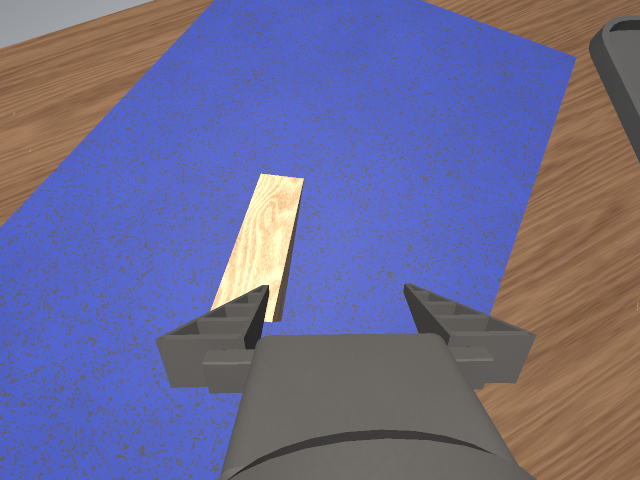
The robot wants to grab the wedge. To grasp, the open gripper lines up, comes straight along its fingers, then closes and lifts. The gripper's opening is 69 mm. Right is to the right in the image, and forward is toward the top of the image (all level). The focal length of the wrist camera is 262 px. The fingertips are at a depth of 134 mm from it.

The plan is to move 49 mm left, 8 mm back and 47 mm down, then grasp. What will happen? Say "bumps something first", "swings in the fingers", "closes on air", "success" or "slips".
success

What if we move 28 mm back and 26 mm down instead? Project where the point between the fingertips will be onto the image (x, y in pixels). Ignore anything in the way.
(334, 342)

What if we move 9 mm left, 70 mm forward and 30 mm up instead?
(319, 133)

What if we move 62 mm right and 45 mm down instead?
(423, 295)

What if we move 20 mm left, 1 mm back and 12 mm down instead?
(298, 292)

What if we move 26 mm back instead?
(337, 342)

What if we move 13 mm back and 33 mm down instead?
(332, 314)

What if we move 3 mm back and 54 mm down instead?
(331, 300)

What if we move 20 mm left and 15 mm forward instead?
(297, 259)
